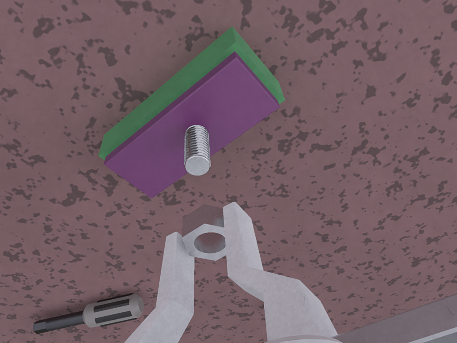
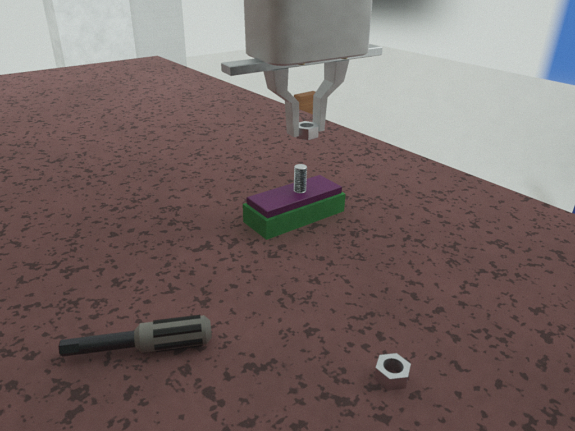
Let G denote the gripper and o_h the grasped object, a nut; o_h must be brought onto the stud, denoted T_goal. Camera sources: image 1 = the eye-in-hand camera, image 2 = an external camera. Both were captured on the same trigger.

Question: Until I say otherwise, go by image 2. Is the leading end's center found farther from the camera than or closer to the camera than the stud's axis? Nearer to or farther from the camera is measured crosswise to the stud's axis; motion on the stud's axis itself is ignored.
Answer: Closer
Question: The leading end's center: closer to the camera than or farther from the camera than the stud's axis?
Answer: Closer
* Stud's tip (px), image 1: (197, 166)
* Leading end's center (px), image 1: (209, 222)
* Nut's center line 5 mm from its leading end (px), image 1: (210, 234)
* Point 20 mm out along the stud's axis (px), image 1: (198, 204)
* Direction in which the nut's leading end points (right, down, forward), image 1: [-0.06, -0.65, 0.76]
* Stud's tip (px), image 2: (300, 166)
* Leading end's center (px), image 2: (306, 136)
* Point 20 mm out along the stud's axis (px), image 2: (301, 141)
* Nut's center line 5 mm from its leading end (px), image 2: (306, 129)
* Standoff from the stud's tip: 25.9 mm
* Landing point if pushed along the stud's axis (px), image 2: (305, 168)
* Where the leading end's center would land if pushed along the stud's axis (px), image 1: (207, 172)
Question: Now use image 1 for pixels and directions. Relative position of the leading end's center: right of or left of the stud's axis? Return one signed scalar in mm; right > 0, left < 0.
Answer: +3.5
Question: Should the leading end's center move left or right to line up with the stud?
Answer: Left
